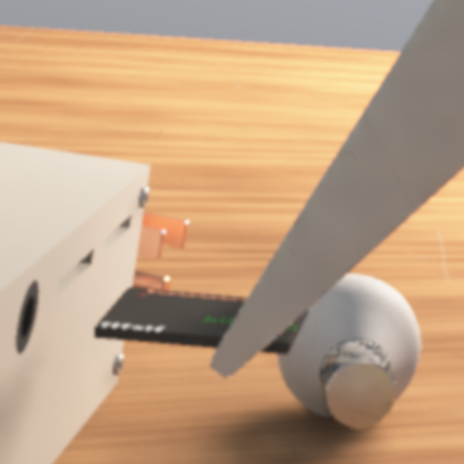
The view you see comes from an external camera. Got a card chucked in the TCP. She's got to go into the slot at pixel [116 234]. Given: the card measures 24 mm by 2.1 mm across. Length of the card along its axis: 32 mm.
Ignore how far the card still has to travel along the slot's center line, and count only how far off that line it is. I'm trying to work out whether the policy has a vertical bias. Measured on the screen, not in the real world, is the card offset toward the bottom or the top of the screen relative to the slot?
Bottom
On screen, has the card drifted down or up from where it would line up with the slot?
Down
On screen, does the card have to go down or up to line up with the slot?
Up
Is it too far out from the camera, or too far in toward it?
Too far in toward the camera, 41.7 mm.
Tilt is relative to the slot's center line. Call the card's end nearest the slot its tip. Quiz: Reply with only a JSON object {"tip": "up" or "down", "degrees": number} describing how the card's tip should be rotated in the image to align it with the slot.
{"tip": "up", "degrees": 3.5}
